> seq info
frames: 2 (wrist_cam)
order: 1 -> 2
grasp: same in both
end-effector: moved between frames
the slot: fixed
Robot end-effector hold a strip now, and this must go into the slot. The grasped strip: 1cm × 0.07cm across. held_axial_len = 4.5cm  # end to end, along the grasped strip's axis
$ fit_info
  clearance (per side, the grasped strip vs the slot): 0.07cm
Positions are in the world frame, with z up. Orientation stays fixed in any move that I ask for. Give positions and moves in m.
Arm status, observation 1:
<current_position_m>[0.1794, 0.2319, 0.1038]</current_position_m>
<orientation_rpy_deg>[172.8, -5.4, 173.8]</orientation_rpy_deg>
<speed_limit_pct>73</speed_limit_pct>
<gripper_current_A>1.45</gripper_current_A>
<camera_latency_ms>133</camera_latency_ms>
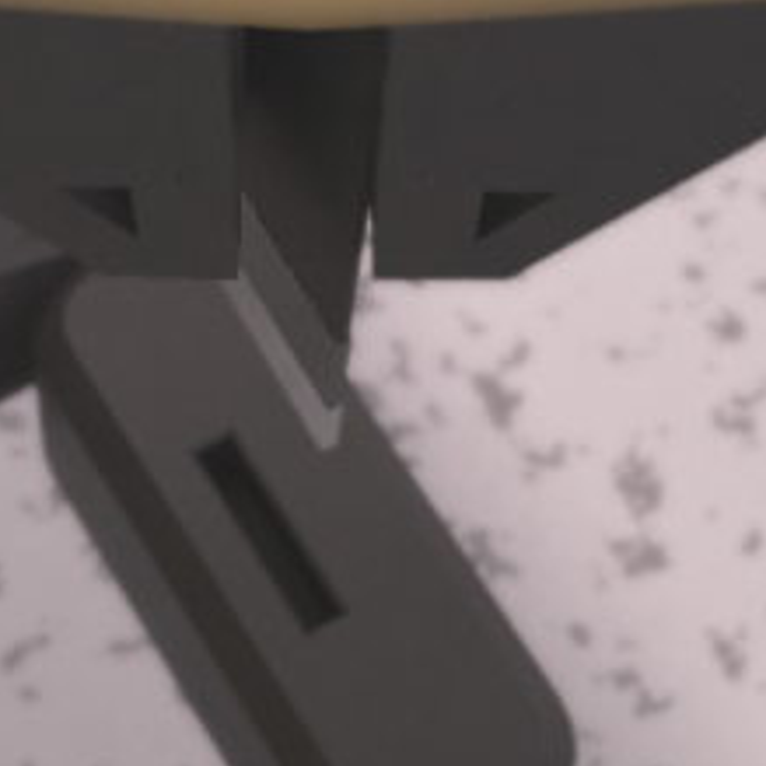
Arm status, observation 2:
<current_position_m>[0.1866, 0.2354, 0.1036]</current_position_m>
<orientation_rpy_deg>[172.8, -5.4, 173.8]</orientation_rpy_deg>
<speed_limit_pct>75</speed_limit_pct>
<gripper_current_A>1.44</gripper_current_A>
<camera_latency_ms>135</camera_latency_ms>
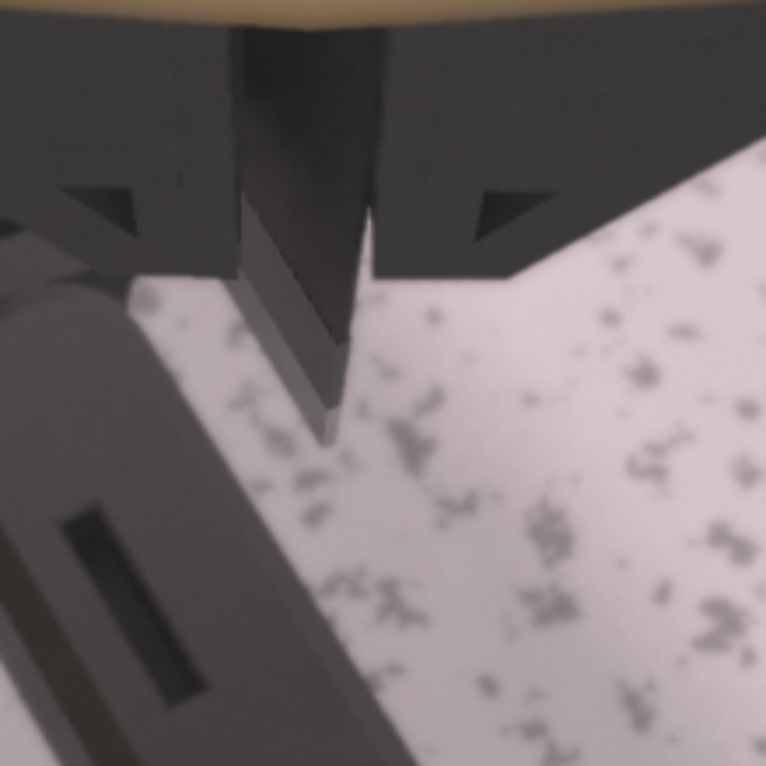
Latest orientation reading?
[172.8, -5.4, 173.8]
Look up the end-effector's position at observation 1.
[0.1794, 0.2319, 0.1038]
